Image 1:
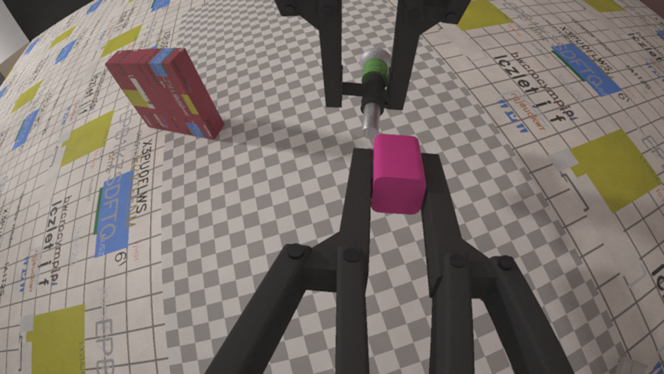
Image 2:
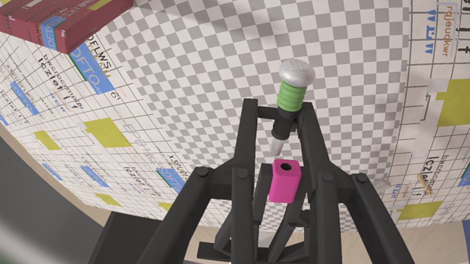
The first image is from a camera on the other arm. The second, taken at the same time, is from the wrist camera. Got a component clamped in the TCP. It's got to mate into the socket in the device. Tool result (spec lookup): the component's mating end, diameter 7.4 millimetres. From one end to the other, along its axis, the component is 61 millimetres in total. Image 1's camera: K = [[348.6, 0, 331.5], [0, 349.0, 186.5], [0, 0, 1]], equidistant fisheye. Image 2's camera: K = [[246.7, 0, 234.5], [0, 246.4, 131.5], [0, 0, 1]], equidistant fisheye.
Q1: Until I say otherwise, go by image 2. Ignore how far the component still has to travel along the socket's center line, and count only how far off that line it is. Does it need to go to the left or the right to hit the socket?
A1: right
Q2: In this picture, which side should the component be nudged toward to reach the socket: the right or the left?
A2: It should be nudged toward the right.
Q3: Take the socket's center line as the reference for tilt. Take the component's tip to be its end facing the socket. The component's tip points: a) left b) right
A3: a
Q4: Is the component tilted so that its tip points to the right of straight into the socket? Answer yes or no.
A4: no
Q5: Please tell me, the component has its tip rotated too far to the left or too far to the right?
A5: Too far to the left.
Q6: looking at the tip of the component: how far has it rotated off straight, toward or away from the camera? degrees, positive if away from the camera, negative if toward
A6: +10°
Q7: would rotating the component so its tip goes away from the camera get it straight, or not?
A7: no
